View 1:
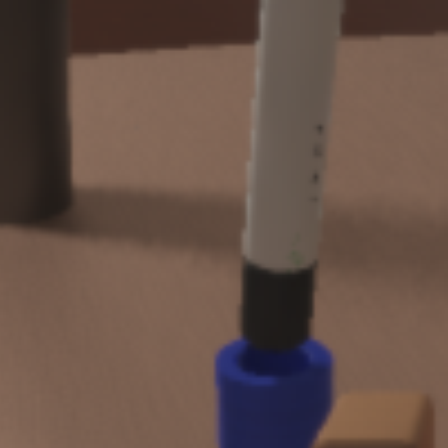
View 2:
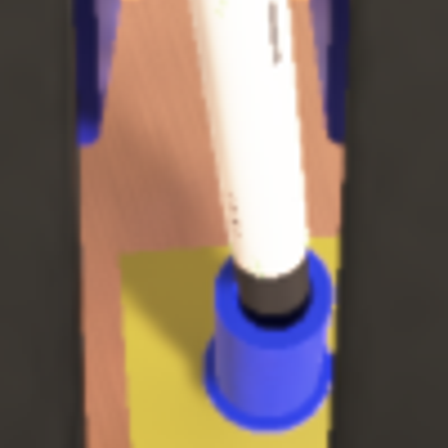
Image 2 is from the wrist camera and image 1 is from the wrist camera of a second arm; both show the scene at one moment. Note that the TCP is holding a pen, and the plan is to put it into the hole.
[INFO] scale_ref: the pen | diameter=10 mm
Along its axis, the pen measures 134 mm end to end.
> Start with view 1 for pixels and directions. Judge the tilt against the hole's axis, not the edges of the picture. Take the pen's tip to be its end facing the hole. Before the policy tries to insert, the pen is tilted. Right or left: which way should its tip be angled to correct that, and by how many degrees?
Right, 4 degrees
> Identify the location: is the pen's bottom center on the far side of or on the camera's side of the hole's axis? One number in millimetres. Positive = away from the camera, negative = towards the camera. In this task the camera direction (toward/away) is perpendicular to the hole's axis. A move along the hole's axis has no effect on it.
-0.2
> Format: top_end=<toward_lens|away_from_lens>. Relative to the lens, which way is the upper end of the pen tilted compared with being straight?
top_end=toward_lens
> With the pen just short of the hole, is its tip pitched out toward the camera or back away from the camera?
Back away from the camera
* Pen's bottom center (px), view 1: [274, 337]
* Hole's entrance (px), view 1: [274, 358]
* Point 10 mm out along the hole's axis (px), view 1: [273, 293]
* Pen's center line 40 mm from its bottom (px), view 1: [296, 68]
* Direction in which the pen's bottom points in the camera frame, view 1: [-0.15, 0.80, 0.57]
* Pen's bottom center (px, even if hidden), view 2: [273, 284]
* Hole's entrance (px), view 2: [273, 293]
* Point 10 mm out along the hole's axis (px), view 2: [275, 269]
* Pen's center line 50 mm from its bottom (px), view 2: [250, 97]
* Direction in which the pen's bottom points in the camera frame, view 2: [0.08, 0.67, 0.74]
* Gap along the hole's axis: 3.4 mm
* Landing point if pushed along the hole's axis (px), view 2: [272, 292]
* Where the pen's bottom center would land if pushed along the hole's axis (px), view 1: [275, 359]
